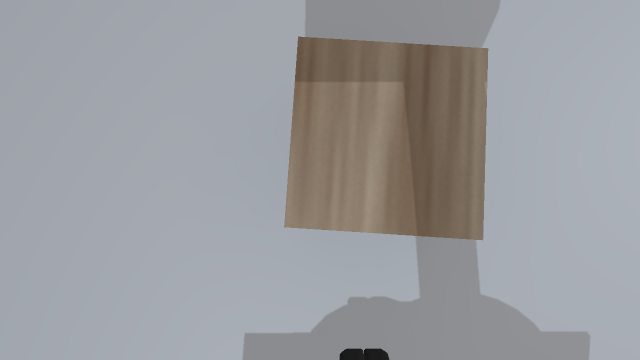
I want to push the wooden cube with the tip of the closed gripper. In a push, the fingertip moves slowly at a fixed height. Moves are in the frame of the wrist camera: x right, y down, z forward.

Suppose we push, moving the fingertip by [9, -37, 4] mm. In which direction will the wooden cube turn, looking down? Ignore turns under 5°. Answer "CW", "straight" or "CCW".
CCW

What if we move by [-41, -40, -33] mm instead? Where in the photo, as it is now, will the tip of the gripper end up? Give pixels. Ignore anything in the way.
[131, 184]

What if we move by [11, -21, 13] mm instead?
[400, 257]

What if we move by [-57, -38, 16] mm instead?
[150, 193]
